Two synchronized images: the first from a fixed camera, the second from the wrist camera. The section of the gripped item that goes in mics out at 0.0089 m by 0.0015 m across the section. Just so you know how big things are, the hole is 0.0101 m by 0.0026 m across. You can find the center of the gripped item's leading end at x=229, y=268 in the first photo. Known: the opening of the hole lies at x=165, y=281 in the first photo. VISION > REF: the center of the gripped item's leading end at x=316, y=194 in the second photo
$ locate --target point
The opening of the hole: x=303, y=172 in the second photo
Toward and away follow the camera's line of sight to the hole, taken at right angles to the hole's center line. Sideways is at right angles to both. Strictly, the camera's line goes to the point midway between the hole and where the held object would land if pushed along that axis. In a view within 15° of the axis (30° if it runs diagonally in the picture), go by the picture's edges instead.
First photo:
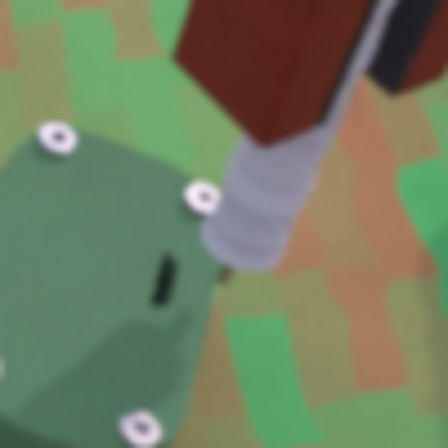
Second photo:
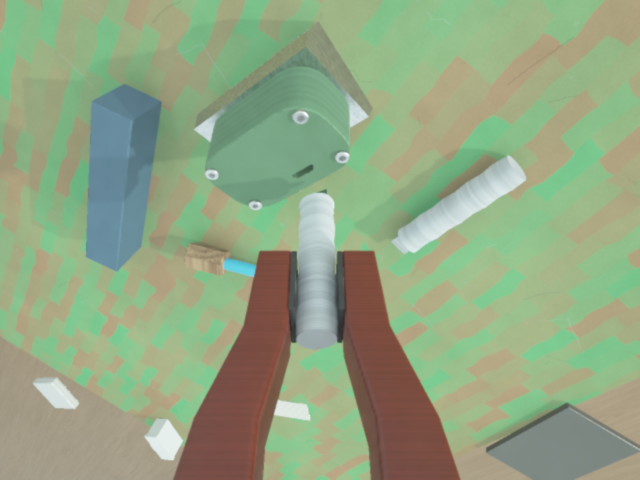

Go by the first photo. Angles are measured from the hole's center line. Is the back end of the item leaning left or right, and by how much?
Left, 6°
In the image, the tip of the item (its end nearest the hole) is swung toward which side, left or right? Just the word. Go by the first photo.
right
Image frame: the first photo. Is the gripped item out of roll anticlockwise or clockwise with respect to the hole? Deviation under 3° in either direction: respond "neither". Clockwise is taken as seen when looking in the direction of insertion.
clockwise
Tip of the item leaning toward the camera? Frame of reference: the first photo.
Yes
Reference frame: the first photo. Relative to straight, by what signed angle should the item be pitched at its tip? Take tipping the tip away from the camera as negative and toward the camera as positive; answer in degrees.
-4°
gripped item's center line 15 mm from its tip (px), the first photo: x=264, y=190
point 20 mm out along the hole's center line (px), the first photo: x=218, y=191
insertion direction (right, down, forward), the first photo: [-0.38, 0.67, 0.64]
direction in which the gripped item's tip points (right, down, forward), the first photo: [-0.32, 0.75, 0.57]
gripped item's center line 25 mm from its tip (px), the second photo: x=316, y=245
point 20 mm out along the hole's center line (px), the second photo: x=301, y=215
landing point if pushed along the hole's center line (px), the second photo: x=317, y=181
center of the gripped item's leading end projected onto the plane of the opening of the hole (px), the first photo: x=213, y=296
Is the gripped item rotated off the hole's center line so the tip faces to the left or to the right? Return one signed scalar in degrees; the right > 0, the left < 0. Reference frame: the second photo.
-1
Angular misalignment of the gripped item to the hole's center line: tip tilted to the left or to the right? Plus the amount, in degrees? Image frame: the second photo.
left, 1°
